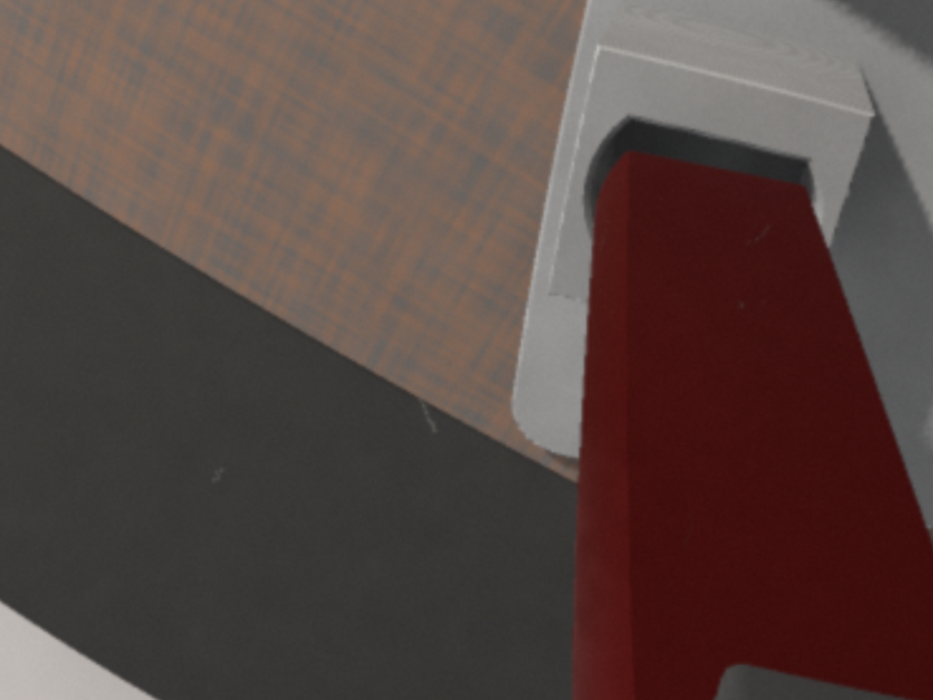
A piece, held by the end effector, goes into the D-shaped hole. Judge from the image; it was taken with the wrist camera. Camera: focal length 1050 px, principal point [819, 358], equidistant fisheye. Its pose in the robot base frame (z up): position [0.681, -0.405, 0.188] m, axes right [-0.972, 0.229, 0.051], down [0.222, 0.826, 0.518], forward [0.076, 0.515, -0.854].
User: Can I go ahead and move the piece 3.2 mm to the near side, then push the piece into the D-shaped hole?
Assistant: No. That move goes the wrong way. Swing the piece's back end 6° left, pivoting on its tip. Shift the piece 3.2 mm to the far side. Then push it straight in.
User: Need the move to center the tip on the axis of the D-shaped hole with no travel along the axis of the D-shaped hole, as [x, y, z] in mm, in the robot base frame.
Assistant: [1.6, 2.8, 0.0]
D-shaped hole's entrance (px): [702, 206]
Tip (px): [703, 224]
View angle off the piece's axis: 26°
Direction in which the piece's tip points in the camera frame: [-0.15, -0.54, 0.83]
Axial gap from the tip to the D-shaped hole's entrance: 13.6 mm
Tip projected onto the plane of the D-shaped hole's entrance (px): [707, 188]
